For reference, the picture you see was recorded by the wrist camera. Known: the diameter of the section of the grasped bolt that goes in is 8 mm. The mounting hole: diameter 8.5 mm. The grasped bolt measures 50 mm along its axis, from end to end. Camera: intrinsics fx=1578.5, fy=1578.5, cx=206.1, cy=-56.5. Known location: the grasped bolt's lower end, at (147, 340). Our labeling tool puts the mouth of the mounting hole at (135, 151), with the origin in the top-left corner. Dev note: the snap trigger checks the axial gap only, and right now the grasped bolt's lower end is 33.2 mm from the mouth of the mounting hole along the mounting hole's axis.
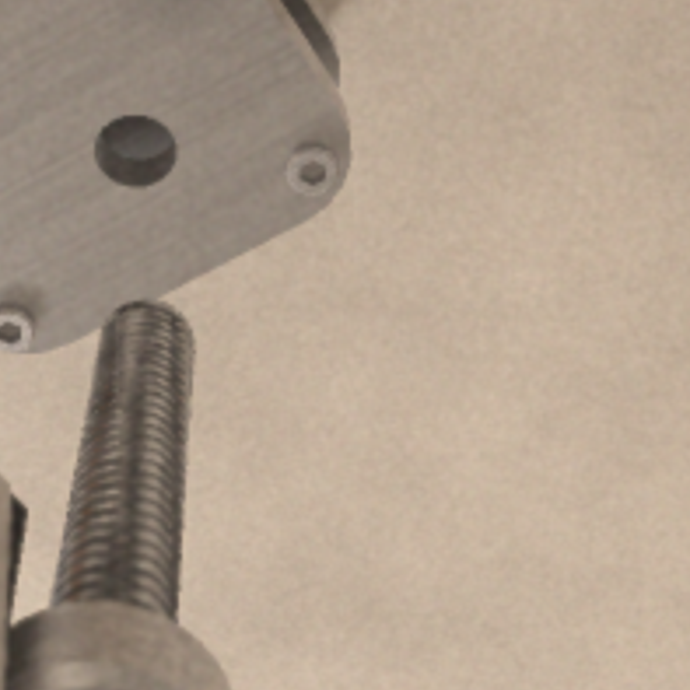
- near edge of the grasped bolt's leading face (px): (151, 297)
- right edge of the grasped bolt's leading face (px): (194, 345)
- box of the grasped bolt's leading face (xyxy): [101, 297, 194, 383]
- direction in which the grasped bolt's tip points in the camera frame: [0.02, -0.23, 0.97]
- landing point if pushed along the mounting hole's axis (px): (162, 139)
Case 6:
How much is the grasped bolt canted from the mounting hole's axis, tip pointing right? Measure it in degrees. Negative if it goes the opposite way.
1.5
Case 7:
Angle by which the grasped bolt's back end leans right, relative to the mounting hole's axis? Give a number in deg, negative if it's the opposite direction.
-1.5
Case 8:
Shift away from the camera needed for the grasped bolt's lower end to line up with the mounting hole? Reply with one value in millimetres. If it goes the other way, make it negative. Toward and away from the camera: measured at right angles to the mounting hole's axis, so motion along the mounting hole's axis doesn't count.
1.7
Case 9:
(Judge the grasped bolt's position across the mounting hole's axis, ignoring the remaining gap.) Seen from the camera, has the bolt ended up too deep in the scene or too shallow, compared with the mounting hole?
Too shallow
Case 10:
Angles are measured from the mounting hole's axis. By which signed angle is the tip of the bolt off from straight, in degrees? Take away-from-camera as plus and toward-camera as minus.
+9.3°
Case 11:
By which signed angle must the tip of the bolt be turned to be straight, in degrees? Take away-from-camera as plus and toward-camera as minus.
-9.3°
